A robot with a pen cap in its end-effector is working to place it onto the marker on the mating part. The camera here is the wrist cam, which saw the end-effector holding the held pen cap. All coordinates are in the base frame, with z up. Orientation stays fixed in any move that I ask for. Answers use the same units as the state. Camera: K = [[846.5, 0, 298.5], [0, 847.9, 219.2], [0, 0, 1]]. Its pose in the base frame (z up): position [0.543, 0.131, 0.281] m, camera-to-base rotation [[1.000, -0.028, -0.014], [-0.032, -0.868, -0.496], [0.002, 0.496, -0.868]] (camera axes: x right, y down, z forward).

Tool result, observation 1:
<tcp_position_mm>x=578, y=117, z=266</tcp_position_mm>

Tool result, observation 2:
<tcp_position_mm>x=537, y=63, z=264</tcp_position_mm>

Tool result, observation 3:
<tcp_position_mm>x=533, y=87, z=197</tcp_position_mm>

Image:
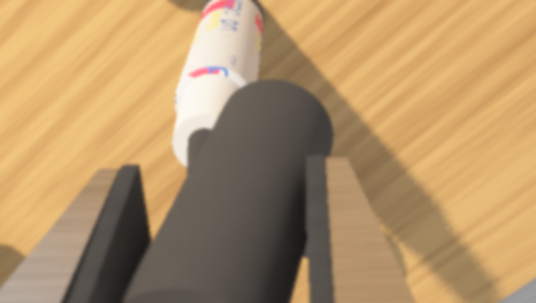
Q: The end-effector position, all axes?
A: x=533, y=87, z=197
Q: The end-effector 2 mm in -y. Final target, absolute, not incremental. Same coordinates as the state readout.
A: x=533, y=85, z=197
